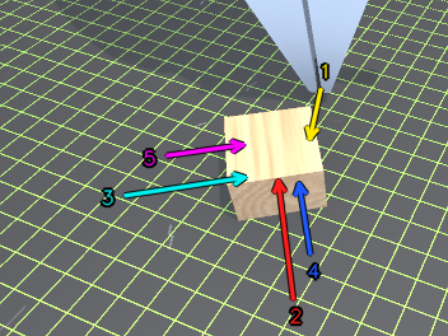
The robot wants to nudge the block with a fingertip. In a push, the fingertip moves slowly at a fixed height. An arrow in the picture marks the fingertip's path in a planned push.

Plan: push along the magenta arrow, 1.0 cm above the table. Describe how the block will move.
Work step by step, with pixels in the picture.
The push goes from (167, 155) to (242, 144).
In the picture, it goes mostly right.
The center of mass is at (275, 161).
The push's line passes above the center of mass.
Pushing right, above the center of mass, turns it clockwise.
Answer: It slides, and turns clockwise by about 20° (seen from above).
